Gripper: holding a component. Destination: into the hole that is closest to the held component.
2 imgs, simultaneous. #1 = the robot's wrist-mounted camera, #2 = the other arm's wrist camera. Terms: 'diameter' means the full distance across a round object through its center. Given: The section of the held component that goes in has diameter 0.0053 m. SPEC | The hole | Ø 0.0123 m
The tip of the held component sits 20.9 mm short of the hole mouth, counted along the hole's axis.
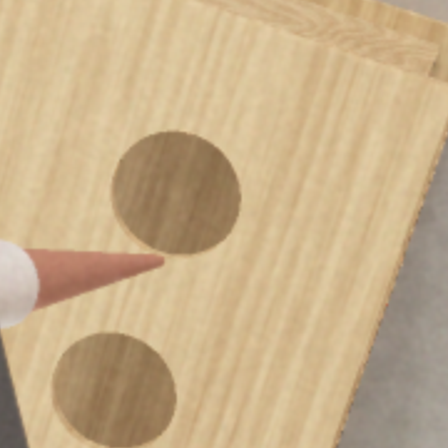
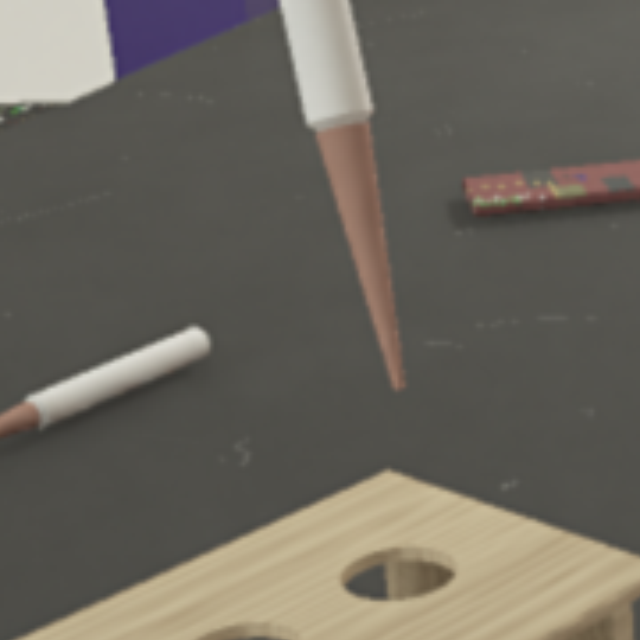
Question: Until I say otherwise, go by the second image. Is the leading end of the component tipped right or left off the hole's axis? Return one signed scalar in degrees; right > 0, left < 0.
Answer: +7

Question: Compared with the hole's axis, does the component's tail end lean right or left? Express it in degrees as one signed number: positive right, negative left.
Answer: -7

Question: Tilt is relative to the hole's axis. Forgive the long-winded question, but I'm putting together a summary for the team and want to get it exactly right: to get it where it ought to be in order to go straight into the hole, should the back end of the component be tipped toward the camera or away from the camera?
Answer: Toward

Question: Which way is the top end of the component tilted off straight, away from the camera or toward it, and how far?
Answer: Away from the camera, 17 degrees

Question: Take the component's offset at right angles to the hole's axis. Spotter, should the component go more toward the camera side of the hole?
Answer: No

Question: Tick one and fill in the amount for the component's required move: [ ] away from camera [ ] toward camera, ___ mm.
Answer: Away from camera, 1.7 mm
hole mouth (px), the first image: x=175, y=195
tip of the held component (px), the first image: x=159, y=260
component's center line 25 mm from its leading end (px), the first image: x=14, y=281
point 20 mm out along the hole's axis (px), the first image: x=131, y=252
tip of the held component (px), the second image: x=399, y=388
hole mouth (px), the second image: x=398, y=573
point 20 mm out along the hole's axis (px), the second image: x=379, y=393
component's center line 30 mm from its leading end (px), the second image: x=334, y=91
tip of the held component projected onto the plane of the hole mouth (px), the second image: x=418, y=578
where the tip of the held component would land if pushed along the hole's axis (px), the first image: x=203, y=200
